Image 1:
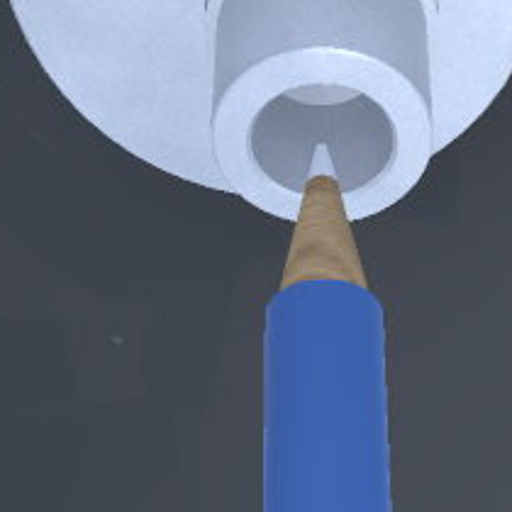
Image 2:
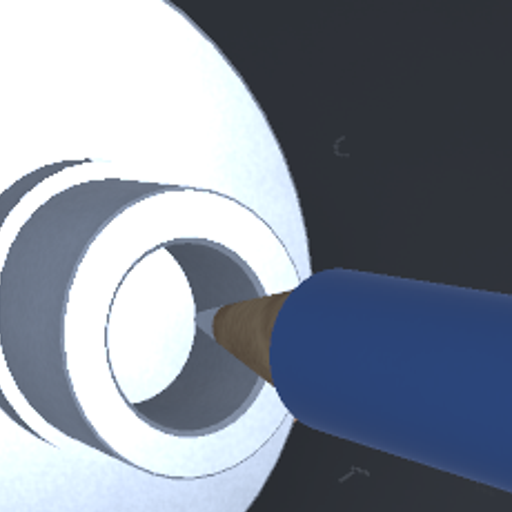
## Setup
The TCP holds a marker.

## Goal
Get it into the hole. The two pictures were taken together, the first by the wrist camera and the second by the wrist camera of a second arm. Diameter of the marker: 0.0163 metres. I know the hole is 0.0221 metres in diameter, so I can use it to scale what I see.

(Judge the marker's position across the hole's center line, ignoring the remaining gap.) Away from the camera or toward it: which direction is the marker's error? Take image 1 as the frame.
Toward the camera.
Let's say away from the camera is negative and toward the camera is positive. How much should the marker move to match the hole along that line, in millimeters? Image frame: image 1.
-2.8 mm
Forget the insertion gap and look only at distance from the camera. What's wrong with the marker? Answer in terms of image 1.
Too close to the camera.
